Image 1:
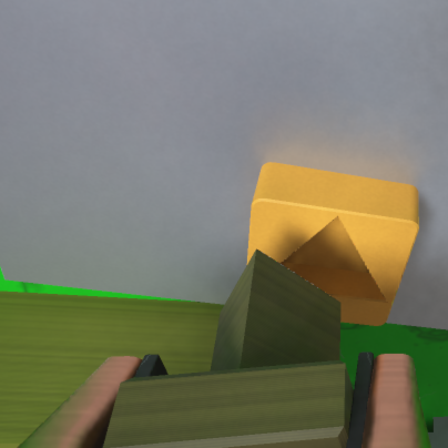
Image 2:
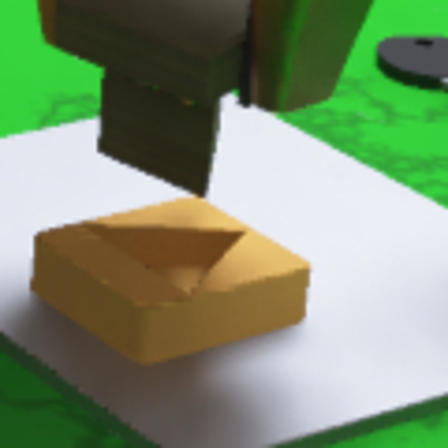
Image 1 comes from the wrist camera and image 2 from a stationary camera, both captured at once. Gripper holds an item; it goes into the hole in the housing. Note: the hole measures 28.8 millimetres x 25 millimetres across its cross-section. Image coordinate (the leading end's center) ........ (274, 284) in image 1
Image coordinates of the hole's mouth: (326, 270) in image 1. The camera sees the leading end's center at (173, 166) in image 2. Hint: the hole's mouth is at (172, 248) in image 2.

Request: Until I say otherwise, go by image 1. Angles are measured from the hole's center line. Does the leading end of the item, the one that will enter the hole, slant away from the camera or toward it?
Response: toward
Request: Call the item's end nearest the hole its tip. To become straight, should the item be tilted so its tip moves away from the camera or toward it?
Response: It should be tilted so its tip moves away from the camera.
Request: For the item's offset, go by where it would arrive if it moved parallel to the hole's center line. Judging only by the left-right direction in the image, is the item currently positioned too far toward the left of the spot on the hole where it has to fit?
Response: Yes
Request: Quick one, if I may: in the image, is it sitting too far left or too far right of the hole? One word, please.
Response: left
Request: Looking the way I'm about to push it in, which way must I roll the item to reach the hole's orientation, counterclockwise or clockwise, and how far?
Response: Clockwise, 15.6°.
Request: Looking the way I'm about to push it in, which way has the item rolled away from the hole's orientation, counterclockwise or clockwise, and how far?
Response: Counterclockwise, 15.6°.
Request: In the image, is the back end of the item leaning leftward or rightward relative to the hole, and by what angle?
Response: Rightward, 4.1°
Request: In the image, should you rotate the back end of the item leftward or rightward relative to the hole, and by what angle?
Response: Leftward, 4.1°
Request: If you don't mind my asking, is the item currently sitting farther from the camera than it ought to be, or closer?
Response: closer
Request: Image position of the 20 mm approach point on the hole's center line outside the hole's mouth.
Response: (315, 354)
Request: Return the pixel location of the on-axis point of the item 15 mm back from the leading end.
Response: (265, 359)
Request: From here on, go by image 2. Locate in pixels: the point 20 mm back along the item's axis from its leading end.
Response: (181, 66)
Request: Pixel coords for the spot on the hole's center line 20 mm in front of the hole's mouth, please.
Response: (183, 142)
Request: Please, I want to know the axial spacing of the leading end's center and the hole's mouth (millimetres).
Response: 10
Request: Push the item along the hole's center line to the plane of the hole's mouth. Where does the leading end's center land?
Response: (168, 219)
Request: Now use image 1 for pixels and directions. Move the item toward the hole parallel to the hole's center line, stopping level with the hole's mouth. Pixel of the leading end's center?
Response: (282, 243)
